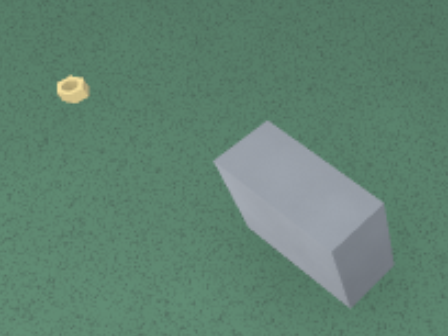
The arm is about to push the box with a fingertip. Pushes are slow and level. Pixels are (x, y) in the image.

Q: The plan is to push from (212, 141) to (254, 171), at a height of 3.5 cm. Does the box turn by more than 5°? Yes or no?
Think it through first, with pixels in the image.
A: In the image, it goes mostly right.
The center of mass is at (309, 216). Projected to the push's height, it's at (305, 205).
The push's line passes through the center of mass.
Pushing right, through the center of mass, slides it with almost no turn.
Answer: No
